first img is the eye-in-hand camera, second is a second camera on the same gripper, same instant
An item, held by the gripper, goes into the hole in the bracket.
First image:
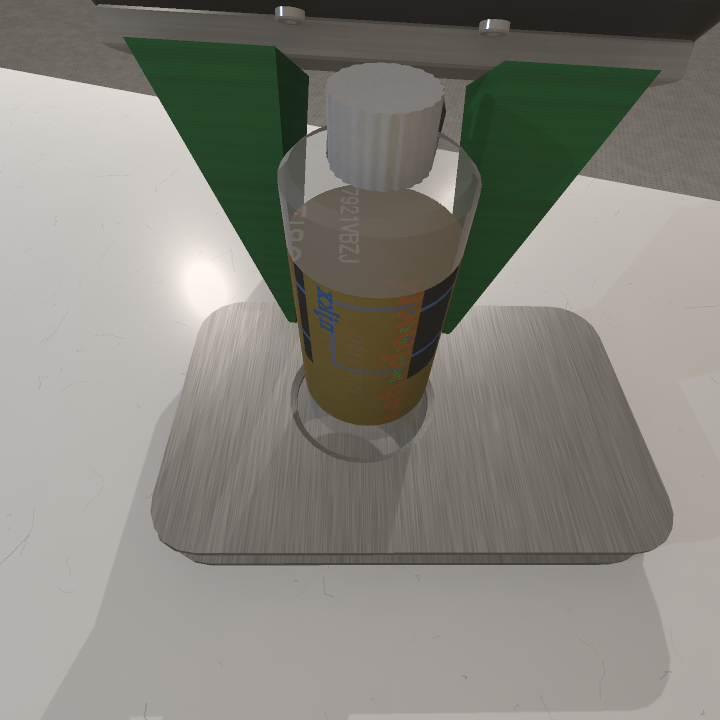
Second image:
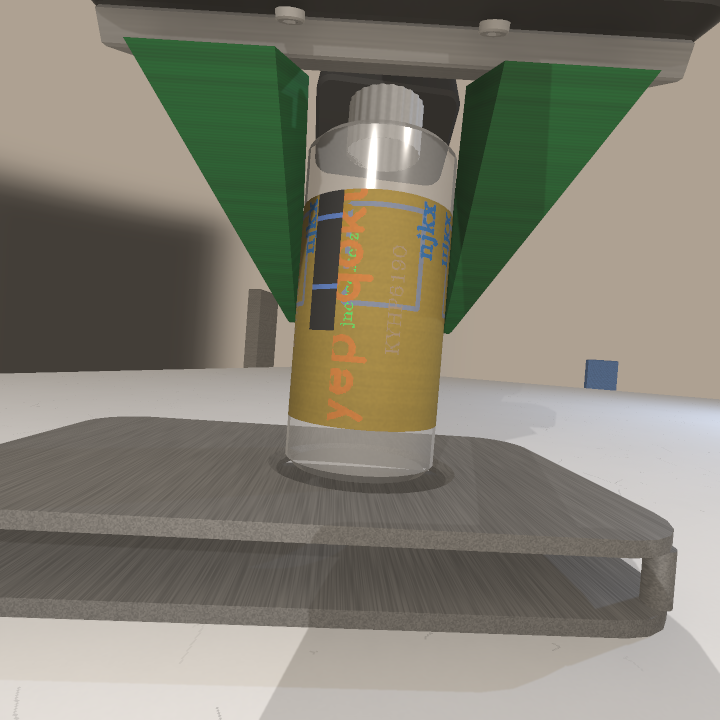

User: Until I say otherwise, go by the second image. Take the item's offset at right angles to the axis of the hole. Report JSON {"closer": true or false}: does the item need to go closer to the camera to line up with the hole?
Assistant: {"closer": false}
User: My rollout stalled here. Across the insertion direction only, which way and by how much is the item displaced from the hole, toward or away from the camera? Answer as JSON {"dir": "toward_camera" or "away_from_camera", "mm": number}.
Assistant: {"dir": "toward_camera", "mm": 1.2}
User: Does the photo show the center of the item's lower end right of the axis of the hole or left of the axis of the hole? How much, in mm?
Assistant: left, 0.8 mm
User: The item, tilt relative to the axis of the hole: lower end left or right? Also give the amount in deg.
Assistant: left, 0.3°
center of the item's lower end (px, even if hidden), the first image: (365, 391)
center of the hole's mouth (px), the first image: (362, 394)
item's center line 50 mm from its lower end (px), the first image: (372, 274)
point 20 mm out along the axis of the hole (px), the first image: (365, 357)
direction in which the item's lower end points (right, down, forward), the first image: [-0.02, 0.59, 0.81]
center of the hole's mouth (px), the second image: (361, 463)
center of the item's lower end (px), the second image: (358, 463)
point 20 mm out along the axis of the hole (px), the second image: (367, 384)
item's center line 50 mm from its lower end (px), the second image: (374, 262)
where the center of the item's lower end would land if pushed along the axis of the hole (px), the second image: (358, 464)
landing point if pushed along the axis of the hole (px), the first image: (365, 391)
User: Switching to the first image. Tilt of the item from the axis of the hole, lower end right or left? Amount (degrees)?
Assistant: right, 0.3°
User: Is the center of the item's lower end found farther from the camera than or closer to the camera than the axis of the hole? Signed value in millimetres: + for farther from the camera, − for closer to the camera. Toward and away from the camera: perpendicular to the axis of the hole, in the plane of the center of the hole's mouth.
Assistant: 1.2
